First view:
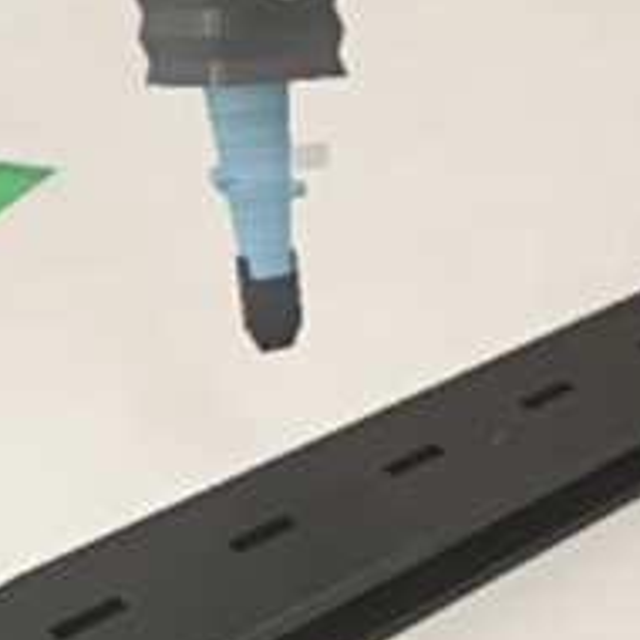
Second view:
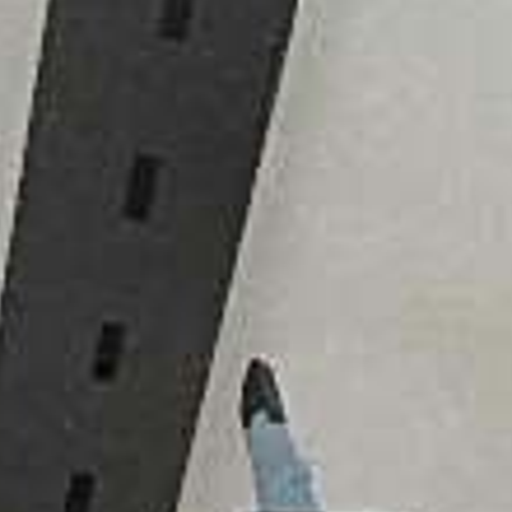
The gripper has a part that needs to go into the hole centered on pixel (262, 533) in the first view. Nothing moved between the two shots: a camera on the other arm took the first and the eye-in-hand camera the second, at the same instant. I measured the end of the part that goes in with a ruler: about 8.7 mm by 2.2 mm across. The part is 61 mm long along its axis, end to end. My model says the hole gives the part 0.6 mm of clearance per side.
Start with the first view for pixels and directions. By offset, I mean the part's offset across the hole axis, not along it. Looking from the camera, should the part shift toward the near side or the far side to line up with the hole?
Near side

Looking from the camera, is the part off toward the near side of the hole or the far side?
Far side

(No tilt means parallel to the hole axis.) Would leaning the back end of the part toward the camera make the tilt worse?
No

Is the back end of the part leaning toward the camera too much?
No

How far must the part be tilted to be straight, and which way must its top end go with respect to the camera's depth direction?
16 degrees, top end toward the camera

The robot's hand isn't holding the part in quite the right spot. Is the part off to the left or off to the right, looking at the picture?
It's off to the right.

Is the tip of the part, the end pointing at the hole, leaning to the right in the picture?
No

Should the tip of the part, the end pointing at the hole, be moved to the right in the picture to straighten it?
Yes

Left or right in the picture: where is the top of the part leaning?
Right
